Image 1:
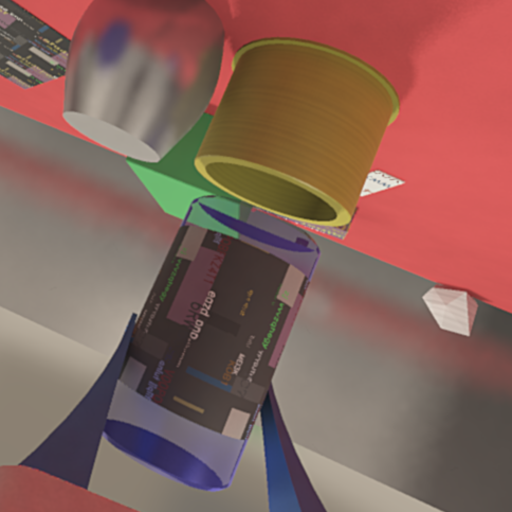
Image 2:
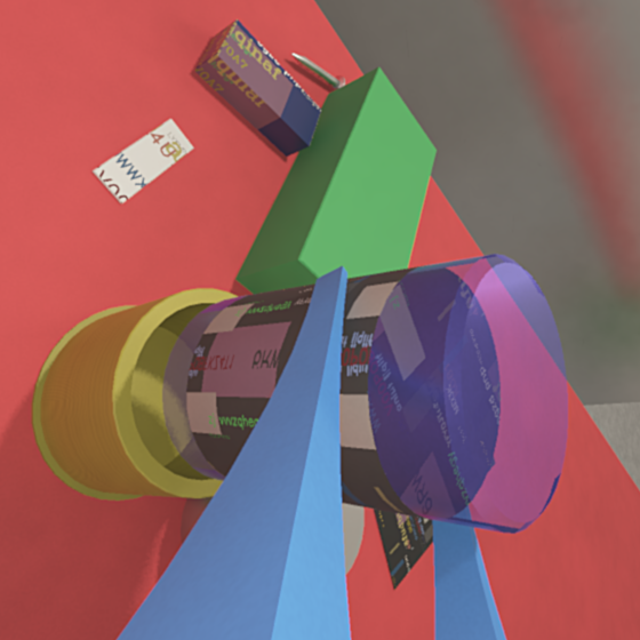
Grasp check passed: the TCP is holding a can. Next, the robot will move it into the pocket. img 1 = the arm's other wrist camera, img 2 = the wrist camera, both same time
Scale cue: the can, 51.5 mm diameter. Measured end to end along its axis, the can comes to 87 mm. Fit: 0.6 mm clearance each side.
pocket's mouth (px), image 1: (268, 193)
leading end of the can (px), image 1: (255, 225)
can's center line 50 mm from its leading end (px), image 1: (202, 350)
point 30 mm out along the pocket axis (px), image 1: (238, 266)
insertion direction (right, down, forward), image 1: [0.39, -0.91, 0.11]
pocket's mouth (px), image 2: (214, 387)
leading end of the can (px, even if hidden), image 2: (242, 385)
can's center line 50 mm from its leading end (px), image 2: (374, 385)
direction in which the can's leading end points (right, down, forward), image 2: [-0.78, 0.15, 0.60]
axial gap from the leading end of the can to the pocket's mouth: 0.0133 m
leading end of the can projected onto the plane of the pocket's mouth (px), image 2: (214, 388)
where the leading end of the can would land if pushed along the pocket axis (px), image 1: (268, 193)

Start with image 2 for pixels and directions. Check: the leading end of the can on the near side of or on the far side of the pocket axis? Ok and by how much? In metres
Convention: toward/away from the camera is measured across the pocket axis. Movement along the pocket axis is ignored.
near side, 0.0003 m

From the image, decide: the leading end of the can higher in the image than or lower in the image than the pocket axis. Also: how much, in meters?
lower, 0.0005 m

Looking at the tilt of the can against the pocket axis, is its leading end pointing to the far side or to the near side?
far side

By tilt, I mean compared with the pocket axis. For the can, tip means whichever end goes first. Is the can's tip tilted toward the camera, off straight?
No.

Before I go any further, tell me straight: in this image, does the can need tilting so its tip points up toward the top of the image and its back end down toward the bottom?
No

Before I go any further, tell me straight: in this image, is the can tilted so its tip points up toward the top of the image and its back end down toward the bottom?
Yes

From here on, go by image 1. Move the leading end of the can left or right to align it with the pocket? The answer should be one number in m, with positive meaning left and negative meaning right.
-0.0001
